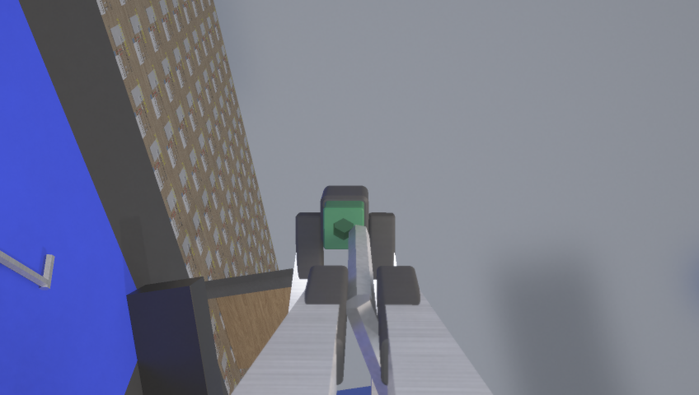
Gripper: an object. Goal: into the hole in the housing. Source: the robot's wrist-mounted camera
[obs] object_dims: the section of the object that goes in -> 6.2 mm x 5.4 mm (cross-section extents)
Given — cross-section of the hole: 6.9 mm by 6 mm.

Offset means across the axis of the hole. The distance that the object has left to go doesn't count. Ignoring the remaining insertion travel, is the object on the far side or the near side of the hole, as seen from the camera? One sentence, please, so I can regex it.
It is on the far side.

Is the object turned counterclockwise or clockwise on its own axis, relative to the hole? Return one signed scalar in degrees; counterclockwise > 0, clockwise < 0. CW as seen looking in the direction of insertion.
20

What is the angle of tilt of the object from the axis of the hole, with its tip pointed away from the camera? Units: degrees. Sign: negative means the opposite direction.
0

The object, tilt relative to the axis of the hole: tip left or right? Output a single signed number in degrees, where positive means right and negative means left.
-1

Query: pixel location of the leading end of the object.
[358, 233]

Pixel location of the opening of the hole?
[343, 229]

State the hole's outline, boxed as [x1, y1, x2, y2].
[333, 218, 353, 239]

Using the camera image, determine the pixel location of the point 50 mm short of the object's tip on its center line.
[361, 306]

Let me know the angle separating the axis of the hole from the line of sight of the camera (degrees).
18°

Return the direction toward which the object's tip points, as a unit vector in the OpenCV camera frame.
[0.00, -0.24, 0.97]

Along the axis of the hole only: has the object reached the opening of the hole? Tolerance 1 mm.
yes

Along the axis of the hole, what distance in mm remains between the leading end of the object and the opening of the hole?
0 mm

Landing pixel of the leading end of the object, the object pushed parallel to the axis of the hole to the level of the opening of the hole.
[358, 233]

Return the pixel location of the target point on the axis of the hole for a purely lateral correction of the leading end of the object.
[343, 229]

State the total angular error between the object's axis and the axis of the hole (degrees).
1°
